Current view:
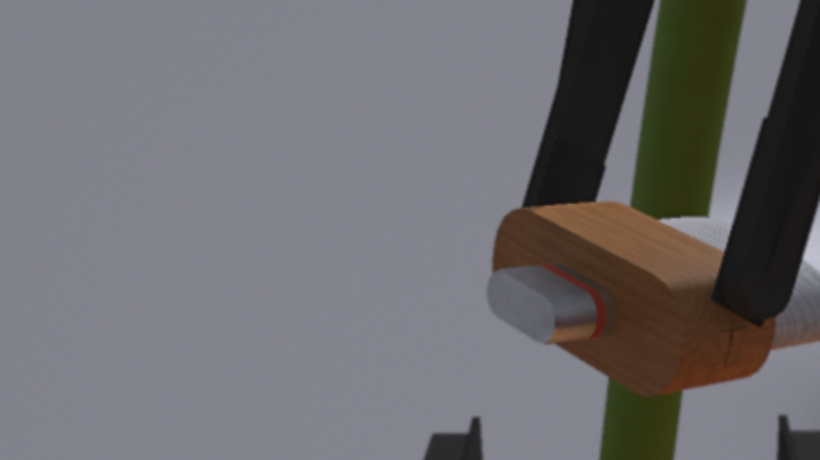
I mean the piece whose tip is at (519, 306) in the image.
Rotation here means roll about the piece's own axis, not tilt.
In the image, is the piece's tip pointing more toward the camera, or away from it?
toward

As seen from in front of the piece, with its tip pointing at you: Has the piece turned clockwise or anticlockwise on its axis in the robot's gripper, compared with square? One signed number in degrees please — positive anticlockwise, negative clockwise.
-19

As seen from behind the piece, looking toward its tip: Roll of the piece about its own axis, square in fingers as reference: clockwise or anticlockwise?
anticlockwise
